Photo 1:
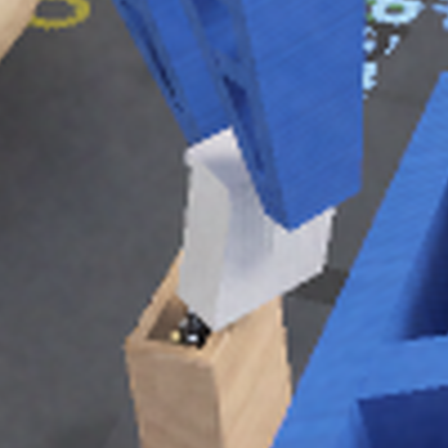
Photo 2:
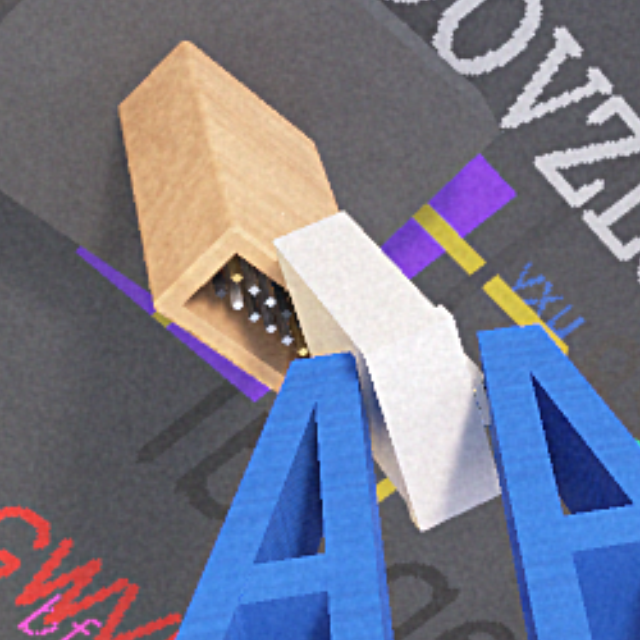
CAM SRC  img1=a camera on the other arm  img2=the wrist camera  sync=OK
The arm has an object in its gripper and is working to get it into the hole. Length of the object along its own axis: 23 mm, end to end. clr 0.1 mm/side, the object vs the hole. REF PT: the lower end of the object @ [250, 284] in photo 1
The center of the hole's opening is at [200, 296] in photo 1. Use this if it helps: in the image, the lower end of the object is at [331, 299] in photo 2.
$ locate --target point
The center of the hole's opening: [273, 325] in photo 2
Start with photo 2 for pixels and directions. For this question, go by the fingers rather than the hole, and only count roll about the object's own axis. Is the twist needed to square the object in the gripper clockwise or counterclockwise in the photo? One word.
clockwise
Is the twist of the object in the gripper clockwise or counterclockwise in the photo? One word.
counterclockwise
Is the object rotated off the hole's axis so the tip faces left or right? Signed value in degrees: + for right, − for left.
-11
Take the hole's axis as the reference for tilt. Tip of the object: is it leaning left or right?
Left.
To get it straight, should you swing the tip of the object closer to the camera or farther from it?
closer
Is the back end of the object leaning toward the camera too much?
Yes
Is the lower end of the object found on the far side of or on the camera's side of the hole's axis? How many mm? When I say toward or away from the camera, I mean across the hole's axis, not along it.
3.2 mm to the camera's side
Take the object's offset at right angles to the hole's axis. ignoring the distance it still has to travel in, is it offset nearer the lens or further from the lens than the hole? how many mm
nearer the lens, 3.2 mm
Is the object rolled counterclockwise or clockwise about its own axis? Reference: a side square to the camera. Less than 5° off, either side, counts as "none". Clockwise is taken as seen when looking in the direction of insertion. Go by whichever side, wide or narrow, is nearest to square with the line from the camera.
Clockwise
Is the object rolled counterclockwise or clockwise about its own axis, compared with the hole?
Clockwise
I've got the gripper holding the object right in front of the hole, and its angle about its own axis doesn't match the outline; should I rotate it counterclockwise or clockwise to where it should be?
Rotate it 31° counterclockwise.
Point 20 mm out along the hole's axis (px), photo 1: [181, 162]
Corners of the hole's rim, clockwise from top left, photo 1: [199, 245], [254, 255], [202, 349], [144, 339]
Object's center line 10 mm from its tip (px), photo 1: [259, 223]
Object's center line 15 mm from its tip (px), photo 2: [395, 376]
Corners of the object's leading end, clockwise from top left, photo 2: [270, 239], [342, 209], [388, 355], [320, 385]
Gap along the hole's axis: 3.4 mm
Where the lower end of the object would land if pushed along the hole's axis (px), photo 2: [324, 278]
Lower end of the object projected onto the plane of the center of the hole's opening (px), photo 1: [253, 306]
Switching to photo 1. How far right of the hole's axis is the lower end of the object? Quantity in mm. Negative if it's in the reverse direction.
5.5
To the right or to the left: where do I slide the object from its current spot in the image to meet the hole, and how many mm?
To the left, 5.5 mm
